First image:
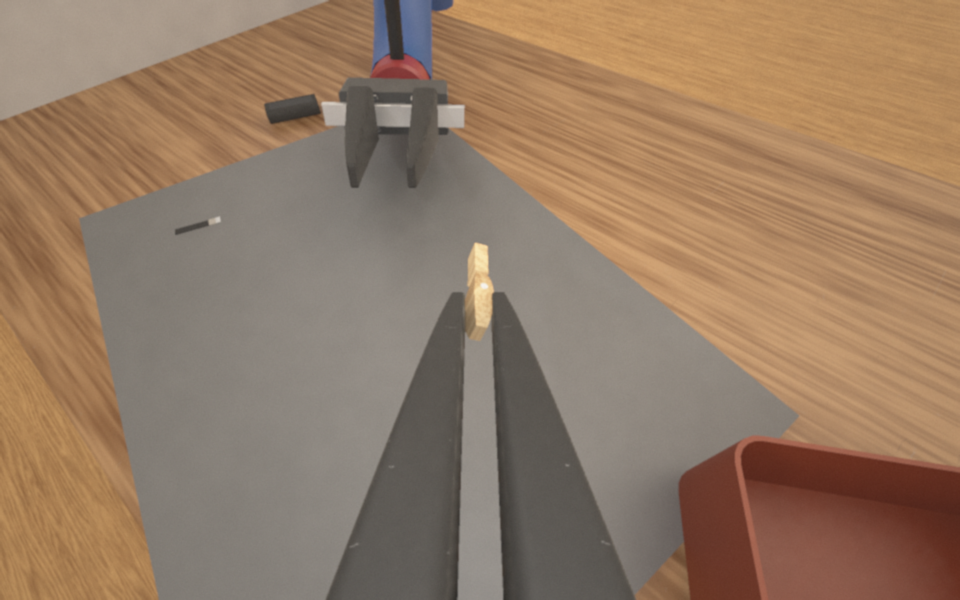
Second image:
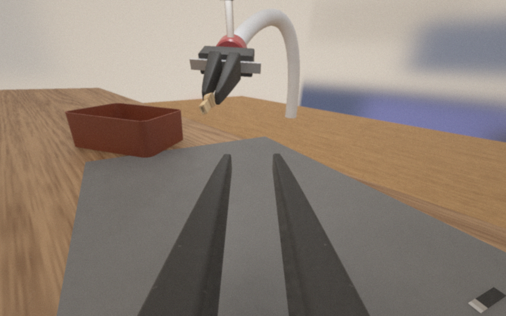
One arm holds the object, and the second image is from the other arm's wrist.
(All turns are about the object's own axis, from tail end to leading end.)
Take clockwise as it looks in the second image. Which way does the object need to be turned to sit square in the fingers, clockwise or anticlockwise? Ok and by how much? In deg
Clockwise, 19 degrees
